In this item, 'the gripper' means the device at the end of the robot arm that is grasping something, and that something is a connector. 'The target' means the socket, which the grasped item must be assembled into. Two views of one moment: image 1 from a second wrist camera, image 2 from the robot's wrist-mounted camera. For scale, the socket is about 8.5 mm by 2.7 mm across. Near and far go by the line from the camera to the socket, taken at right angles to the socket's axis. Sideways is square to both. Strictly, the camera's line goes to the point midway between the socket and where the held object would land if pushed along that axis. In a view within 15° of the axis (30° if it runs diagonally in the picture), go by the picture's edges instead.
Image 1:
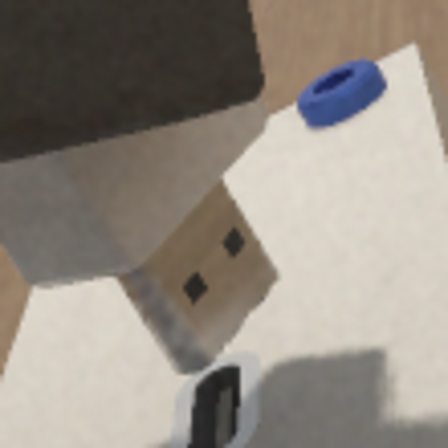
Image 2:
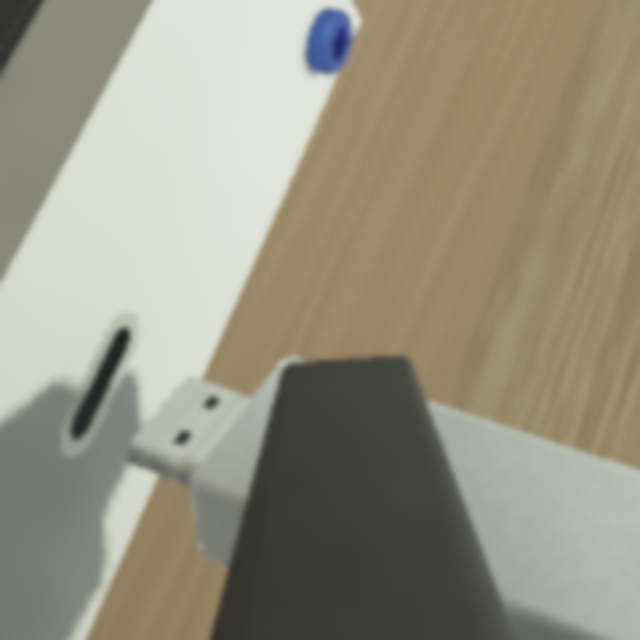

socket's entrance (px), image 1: [215, 410]
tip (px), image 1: [230, 325]
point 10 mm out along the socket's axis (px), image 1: [112, 244]
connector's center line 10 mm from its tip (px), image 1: [124, 152]
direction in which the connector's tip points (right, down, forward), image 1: [0.53, 0.83, 0.17]
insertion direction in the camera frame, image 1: [0.53, 0.83, 0.17]
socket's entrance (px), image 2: [100, 382]
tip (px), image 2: [160, 418]
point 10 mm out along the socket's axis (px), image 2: [219, 425]
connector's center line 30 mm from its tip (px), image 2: [556, 565]
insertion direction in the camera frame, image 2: [-0.90, -0.18, 0.39]
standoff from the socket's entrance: 4 mm
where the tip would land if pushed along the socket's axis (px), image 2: [115, 402]
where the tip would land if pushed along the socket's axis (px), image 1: [271, 391]
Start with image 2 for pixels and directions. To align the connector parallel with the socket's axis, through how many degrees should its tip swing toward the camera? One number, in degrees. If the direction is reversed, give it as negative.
0.0
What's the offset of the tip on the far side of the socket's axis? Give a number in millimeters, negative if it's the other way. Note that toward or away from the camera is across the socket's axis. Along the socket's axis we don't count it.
3
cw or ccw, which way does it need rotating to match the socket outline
ccw
